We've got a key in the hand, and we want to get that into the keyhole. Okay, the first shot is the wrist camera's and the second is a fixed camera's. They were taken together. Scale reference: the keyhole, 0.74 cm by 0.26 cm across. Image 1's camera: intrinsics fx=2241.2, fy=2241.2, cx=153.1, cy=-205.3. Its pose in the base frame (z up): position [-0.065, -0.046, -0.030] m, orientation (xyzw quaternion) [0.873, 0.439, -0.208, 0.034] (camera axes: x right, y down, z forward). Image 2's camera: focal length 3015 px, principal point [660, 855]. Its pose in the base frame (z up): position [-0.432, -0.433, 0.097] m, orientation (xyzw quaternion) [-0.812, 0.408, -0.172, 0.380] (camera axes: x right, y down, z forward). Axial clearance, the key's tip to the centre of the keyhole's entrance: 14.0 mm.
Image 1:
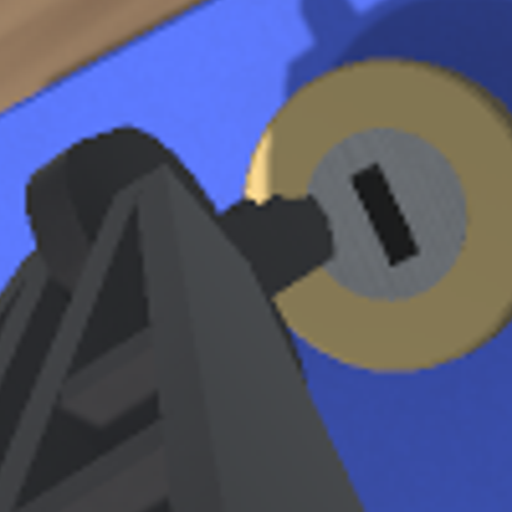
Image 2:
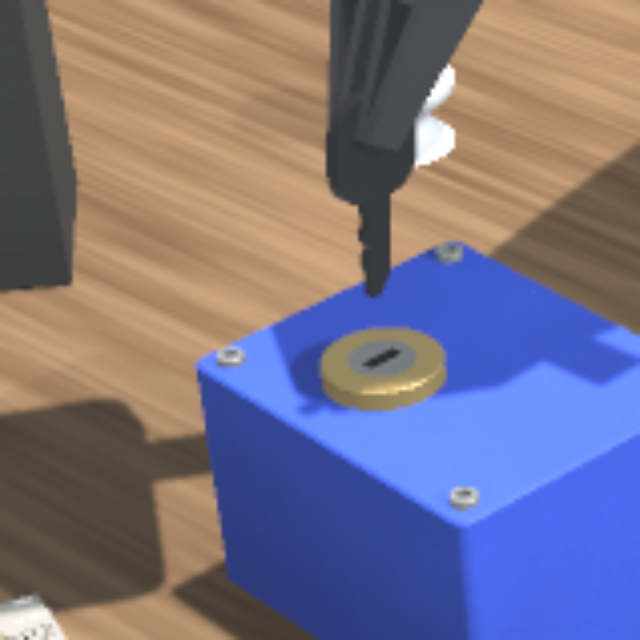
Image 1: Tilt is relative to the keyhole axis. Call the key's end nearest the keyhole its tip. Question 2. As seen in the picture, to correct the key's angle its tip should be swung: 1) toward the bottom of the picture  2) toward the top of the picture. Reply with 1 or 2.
1
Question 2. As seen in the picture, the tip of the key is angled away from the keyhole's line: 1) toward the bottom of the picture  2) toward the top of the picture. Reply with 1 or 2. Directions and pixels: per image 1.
2
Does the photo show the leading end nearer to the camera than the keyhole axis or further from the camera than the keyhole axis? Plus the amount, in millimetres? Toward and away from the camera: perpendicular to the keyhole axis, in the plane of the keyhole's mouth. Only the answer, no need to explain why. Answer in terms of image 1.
0.9 mm further
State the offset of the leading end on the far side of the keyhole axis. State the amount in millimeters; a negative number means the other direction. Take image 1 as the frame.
+0.9
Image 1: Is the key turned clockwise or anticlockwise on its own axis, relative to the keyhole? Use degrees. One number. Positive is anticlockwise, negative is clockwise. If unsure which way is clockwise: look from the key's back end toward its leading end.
+6
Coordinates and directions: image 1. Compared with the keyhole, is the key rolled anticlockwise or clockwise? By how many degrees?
6 degrees anticlockwise
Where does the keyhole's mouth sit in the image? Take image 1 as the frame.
[384, 214]
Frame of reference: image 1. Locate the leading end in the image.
[310, 214]
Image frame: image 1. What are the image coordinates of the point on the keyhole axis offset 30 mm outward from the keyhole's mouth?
[241, 236]
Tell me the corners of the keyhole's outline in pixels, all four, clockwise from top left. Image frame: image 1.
[349, 176], [378, 161], [420, 252], [391, 267]
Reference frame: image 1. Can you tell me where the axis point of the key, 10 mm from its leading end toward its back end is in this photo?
[267, 237]
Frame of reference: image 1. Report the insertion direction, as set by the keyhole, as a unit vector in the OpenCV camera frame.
[0.39, 0.12, 0.91]
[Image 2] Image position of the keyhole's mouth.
[381, 358]
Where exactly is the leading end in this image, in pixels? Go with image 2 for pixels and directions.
[372, 294]
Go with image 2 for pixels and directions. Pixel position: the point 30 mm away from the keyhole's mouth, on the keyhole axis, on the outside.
[366, 212]
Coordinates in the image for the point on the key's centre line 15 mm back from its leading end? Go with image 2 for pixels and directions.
[372, 217]
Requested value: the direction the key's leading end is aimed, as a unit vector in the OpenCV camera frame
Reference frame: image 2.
[-0.05, 0.81, 0.59]
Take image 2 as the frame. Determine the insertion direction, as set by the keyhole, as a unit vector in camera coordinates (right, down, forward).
[0.03, 0.76, 0.65]
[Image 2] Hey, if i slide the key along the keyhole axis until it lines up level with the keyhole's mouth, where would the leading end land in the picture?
[379, 361]
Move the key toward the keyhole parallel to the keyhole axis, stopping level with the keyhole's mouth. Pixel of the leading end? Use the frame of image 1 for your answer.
[372, 205]
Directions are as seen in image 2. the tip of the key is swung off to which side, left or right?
left
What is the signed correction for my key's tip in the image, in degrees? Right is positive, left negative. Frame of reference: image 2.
5°
